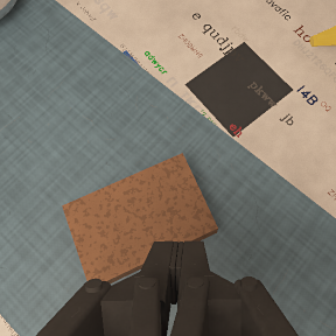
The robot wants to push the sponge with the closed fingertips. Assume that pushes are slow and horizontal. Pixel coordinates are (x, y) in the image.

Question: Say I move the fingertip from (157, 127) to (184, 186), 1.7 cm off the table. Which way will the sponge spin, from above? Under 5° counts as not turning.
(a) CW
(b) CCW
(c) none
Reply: a
